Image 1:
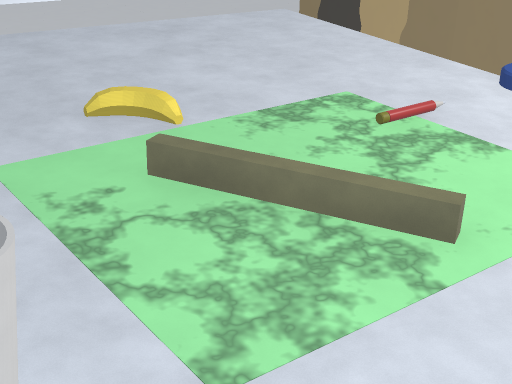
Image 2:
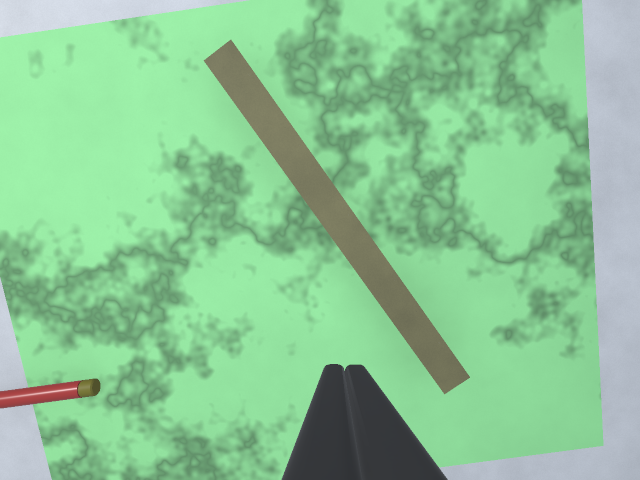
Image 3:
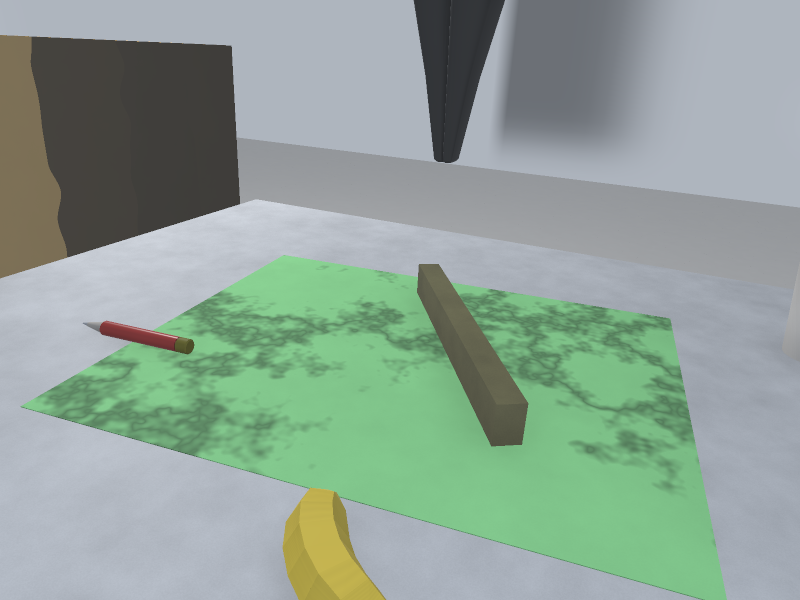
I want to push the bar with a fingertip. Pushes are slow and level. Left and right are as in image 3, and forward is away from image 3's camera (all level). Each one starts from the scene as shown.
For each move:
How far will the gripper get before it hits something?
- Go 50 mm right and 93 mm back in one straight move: All the way
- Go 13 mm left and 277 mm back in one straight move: All the way
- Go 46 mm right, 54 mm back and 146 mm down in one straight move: About 149 mm
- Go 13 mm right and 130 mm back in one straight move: All the way
